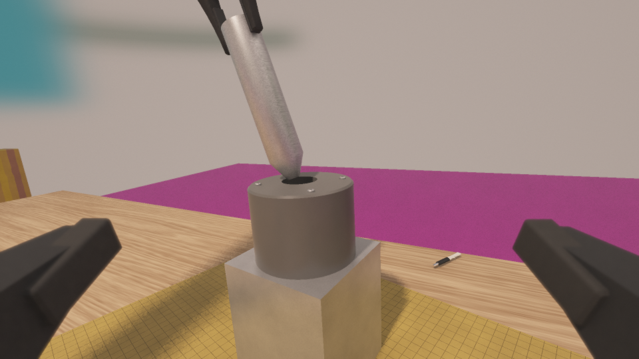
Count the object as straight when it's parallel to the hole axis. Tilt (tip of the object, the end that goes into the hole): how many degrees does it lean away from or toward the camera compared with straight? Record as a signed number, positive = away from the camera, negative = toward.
-9°
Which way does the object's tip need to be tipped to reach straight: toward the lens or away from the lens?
Away from the lens, by 9°.
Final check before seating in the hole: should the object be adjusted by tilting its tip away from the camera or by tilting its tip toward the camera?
It should be adjusted by tilting its tip 9° away from the camera.
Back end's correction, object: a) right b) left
a
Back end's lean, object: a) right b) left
b
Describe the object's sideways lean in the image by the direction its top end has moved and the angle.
Left, 15°
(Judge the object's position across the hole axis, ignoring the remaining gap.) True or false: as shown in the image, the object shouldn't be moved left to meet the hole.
True
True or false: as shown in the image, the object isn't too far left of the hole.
False
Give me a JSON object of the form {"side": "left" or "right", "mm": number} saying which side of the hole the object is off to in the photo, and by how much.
{"side": "left", "mm": 4}
